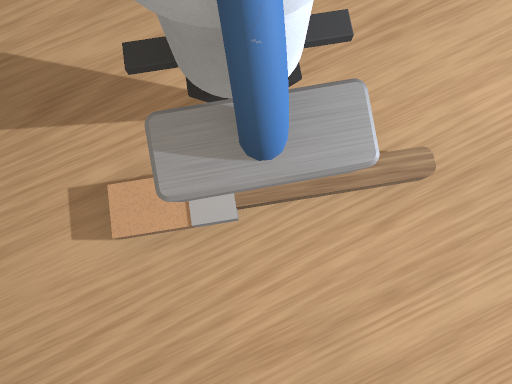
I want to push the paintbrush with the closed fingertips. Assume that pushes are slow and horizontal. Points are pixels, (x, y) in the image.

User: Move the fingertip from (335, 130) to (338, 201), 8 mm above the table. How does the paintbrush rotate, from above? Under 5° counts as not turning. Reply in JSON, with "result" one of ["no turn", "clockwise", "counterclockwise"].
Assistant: {"result": "clockwise"}
